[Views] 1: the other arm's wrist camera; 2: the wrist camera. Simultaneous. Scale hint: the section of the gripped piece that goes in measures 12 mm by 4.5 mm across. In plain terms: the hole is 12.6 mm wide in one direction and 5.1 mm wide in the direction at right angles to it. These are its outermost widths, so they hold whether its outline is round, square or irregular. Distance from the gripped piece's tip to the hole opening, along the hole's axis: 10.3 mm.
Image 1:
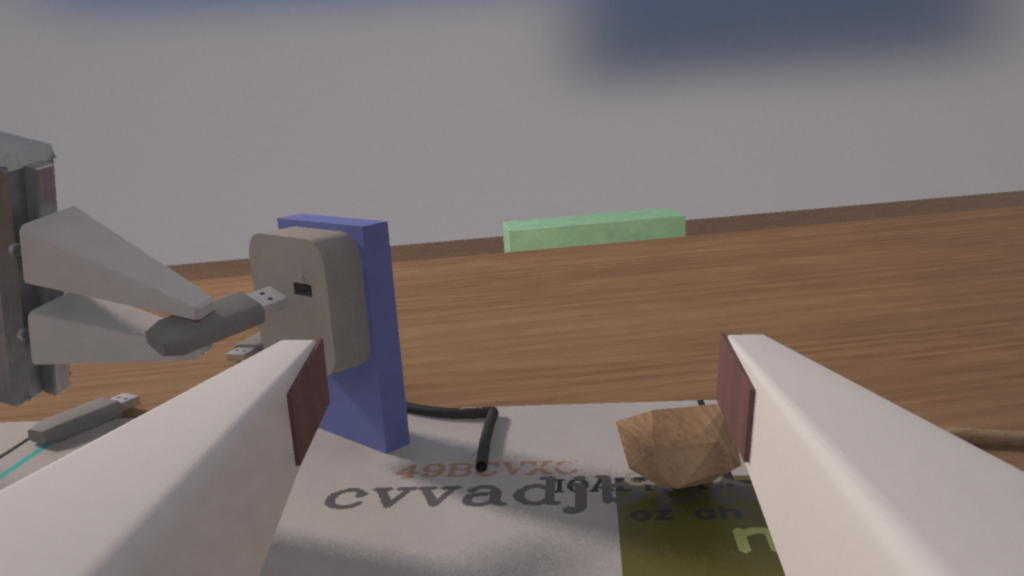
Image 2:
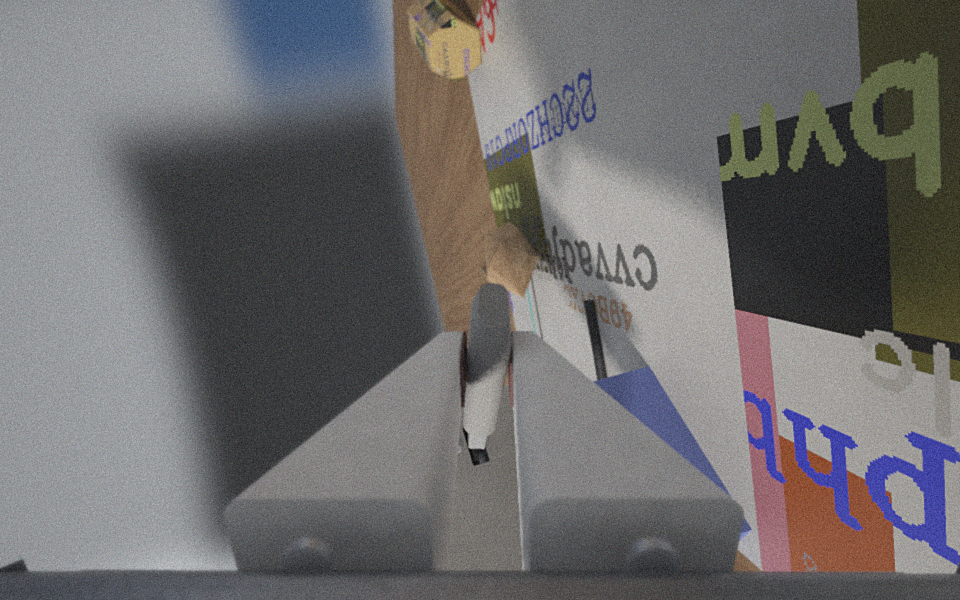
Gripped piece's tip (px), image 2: (476, 429)
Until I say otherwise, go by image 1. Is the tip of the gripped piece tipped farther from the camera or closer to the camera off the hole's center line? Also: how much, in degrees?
1° closer
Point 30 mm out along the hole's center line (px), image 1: (233, 307)
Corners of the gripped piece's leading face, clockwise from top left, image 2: (469, 410), (484, 410), (484, 449), (468, 448)
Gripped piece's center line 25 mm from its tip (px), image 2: (483, 376)
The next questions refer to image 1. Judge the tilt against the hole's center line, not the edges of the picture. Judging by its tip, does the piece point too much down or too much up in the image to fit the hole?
up
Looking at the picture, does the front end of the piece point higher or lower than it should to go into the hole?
higher
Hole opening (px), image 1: (302, 289)
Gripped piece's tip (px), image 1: (279, 296)
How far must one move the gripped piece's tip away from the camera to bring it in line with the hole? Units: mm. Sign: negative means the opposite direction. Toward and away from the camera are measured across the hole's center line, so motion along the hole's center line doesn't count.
-0.8
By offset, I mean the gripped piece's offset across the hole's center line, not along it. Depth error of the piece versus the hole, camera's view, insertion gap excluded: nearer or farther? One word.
farther
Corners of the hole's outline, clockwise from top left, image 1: (293, 281), (311, 285), (312, 297), (294, 294)
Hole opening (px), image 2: (475, 444)
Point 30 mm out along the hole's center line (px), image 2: (471, 389)
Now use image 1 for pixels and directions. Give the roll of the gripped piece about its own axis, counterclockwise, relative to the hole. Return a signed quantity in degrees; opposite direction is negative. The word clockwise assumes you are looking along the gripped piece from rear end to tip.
-17
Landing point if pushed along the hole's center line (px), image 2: (477, 445)
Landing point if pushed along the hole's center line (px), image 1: (301, 290)
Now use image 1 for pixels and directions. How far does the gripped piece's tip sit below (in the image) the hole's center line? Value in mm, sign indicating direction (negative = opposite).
0.3
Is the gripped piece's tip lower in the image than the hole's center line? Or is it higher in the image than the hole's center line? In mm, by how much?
0.3 mm lower
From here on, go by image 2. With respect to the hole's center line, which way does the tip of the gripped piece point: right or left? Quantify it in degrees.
6° left
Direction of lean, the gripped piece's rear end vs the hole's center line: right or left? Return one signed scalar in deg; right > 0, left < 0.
6
